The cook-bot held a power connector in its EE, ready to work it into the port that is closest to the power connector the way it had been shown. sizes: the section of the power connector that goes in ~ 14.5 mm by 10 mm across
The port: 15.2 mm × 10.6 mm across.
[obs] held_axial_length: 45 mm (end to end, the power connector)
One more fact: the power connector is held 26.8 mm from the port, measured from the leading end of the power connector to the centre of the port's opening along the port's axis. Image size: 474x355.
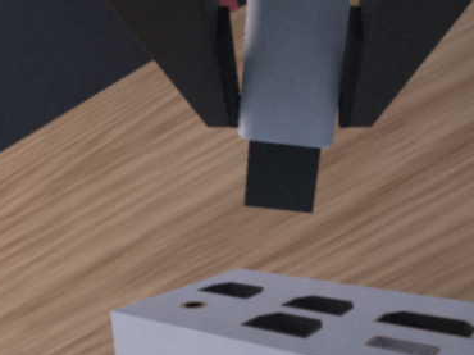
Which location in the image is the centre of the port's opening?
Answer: [286, 323]
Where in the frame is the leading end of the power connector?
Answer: [278, 205]
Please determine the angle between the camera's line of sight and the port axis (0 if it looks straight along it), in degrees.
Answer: 71 degrees
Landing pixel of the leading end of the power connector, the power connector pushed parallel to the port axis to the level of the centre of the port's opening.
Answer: [279, 321]
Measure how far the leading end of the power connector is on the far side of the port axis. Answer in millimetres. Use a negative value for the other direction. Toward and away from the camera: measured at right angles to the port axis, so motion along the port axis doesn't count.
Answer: 1.1
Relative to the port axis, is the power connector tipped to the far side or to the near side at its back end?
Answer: Near side
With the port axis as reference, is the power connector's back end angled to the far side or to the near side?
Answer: Near side
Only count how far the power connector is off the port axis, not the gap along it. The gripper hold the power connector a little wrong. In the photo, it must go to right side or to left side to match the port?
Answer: Right side
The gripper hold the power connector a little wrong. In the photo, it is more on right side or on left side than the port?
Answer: Left side
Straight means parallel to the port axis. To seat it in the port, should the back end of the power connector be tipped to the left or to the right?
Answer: left
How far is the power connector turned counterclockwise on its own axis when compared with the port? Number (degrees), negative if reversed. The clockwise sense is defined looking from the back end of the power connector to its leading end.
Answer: 31
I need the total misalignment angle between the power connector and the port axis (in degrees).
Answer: 7 degrees
